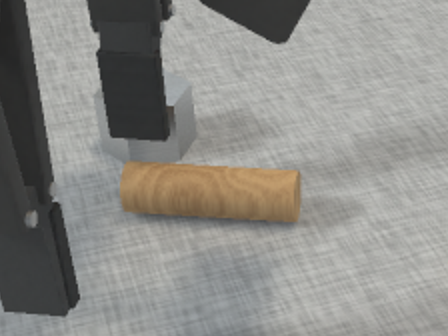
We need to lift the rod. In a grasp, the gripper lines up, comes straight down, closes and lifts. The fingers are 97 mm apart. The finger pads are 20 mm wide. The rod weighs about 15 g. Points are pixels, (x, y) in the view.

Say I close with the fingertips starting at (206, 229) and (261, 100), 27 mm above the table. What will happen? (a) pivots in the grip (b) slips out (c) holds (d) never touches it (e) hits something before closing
d
